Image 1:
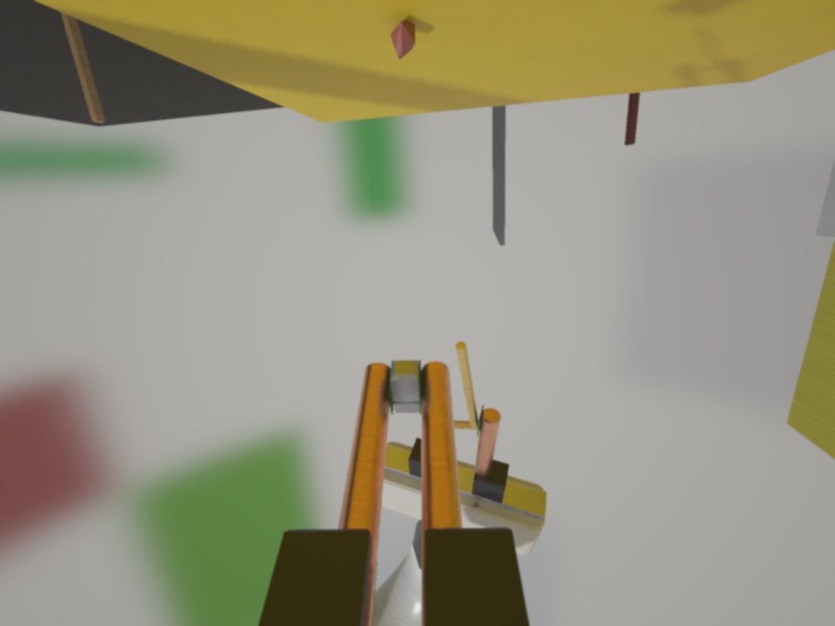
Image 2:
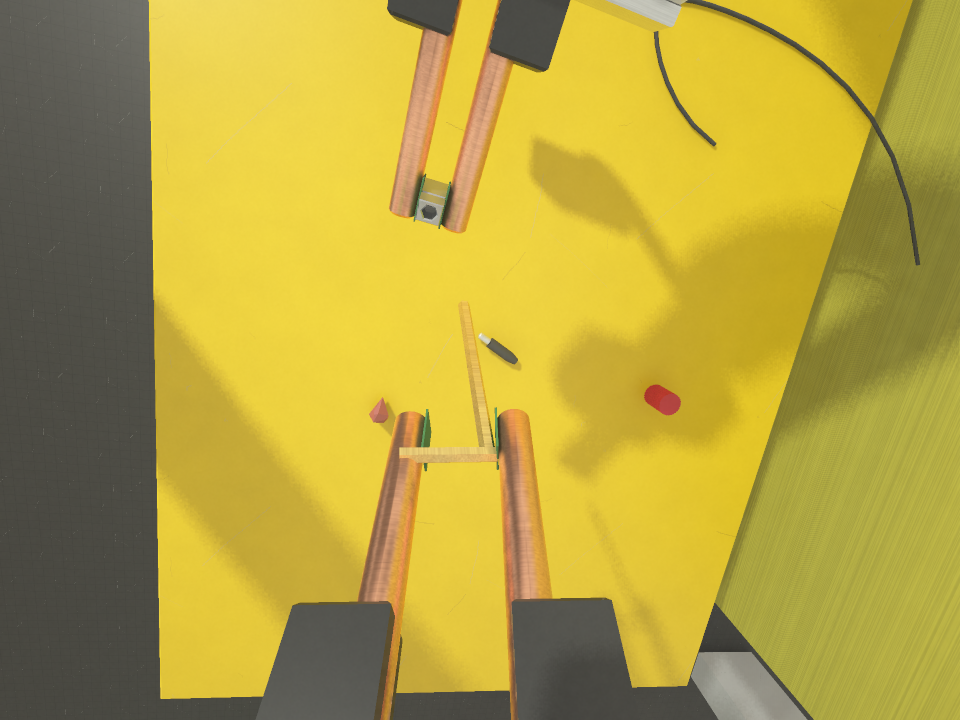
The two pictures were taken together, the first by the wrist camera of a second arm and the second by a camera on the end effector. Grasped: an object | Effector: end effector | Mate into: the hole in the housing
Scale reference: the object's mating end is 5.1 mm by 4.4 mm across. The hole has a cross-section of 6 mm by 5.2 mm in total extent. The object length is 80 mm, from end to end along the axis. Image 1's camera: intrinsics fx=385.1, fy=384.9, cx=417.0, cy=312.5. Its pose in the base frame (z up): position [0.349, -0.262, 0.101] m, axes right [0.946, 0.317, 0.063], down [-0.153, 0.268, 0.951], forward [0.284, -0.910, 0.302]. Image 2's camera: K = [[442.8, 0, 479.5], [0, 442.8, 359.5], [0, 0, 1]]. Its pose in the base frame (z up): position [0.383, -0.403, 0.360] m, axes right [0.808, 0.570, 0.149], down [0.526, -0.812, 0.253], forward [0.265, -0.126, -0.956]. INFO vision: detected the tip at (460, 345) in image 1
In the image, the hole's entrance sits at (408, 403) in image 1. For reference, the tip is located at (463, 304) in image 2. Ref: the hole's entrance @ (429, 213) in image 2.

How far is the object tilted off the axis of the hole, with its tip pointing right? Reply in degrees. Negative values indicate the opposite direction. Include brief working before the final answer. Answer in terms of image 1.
Tip at (460, 345)
50 mm back along its center line: (470, 401)
If it were straight, that would be at (456, 401)
The difference has a component of 14.0 px right
At about 1.83 px/mm, that's 14.0 / 1.83 = 7.7 mm
Its rear end leans asin(7.7 / 50) = 9° that way, so its tip points left
Answer: -9

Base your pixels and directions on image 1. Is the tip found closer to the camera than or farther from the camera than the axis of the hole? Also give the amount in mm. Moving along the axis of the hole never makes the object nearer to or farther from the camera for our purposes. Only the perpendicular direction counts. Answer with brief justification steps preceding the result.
Image 1: tip at (460, 345), hole at (408, 403)
Image 2: tip at (463, 304), hole at (429, 213)
Let g be the gap along the axis, d the offset away from image 1's camera, and s the offset to the right in image 1
s ≈ 22.2 mm
In image 1 it looks -23.1 mm out along the axis: 0.51 g - 0.85 d + 0.12 s = -23.1
In image 2 it looks 31.8 mm out along the axis: 0.42 g + 0.91 d - 0.05 s = 31.8
Solving: g = 5.5 mm, d = 33.6 mm
Answer: 33.6 mm farther

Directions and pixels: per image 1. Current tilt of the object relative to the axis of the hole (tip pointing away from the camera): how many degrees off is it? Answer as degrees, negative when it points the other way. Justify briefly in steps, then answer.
Tip at (460, 345)
50 mm back along its center line: (470, 401)
If it were straight, that would be at (456, 401)
The difference has a component of 0.4 px closer to the camera
At about 1.61 px/mm, that's 0.4 / 1.61 = 0.2 mm
Its rear end leans asin(0.2 / 50) = 0° that way
Answer: 0

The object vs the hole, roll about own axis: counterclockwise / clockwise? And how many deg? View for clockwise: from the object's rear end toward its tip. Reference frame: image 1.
8° counterclockwise

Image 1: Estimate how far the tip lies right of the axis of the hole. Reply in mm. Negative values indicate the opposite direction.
22.2

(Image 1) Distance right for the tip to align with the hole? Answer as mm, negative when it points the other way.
-22.2
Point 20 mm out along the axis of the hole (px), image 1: (410, 427)
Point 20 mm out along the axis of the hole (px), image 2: (422, 237)
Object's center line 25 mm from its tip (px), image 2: (469, 342)
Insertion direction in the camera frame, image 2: [0.03, -0.67, 0.74]
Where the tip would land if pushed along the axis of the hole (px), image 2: (464, 297)
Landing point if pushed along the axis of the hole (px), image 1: (461, 337)
